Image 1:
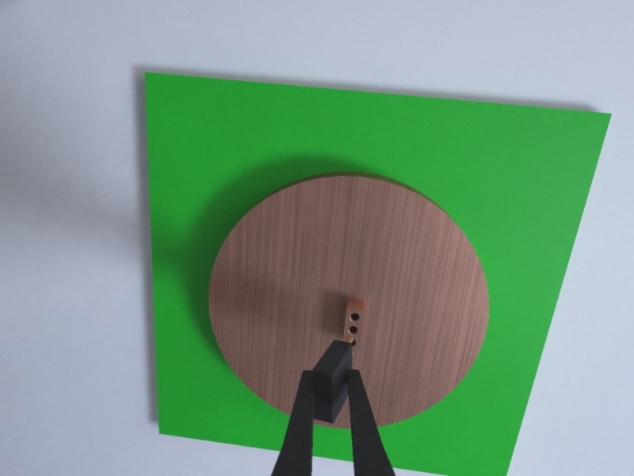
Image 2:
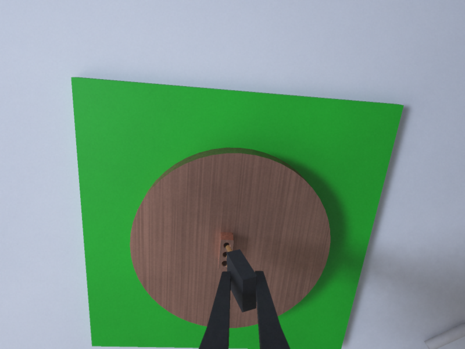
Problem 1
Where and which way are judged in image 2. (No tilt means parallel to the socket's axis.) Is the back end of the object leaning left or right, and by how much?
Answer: Right, 16°

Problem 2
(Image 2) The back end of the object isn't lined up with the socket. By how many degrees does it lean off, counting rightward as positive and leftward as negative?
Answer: +16°

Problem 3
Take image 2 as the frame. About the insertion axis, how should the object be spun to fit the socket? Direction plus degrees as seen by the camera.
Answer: CW 7°

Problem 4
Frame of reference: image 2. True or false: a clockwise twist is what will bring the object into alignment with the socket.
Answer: True

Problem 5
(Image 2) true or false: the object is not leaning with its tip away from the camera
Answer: true

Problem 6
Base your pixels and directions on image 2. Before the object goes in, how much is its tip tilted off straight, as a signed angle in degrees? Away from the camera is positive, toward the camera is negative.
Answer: -3°

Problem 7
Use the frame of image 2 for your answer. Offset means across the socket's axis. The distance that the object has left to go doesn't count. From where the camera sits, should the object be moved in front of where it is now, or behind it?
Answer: behind

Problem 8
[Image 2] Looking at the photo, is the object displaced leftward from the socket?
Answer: No
